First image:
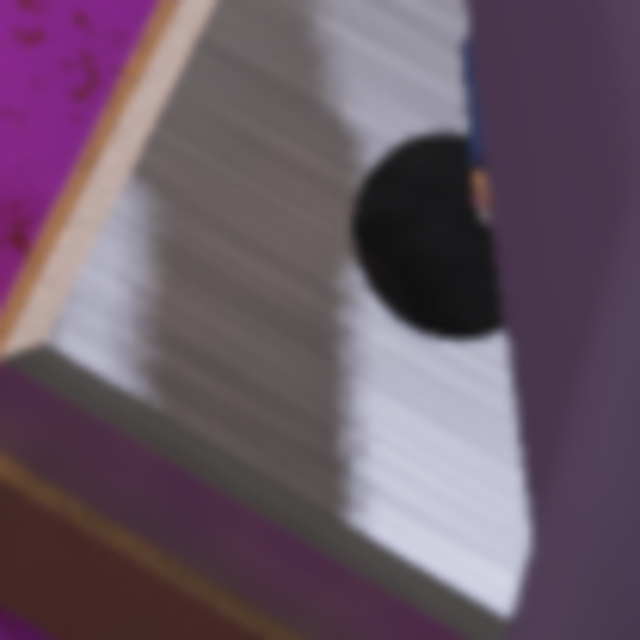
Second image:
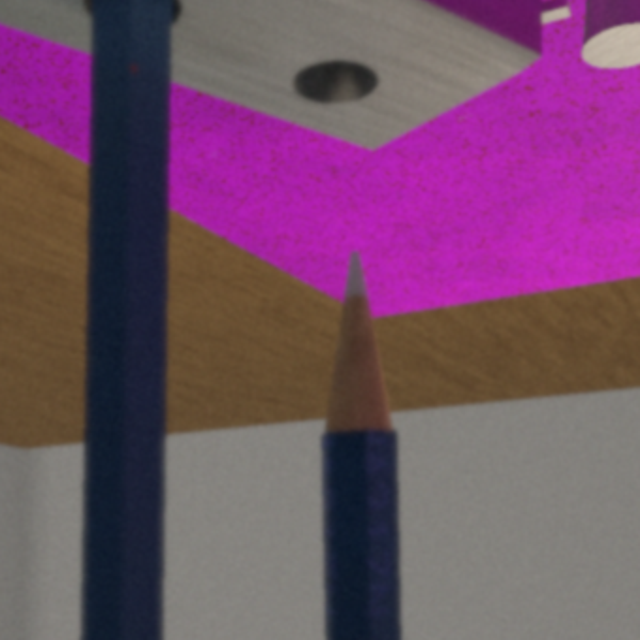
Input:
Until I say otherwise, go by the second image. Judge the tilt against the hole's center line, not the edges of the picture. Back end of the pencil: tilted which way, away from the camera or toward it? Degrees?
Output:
Away from the camera, 4°
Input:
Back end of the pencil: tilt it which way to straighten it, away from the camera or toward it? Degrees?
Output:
Toward the camera, 4°
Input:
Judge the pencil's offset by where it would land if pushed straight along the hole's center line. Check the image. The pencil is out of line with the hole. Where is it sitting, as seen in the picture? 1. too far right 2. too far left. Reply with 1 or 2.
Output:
1
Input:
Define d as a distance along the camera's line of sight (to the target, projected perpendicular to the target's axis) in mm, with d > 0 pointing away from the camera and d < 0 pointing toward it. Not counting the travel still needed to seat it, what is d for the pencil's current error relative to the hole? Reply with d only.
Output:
-1.4
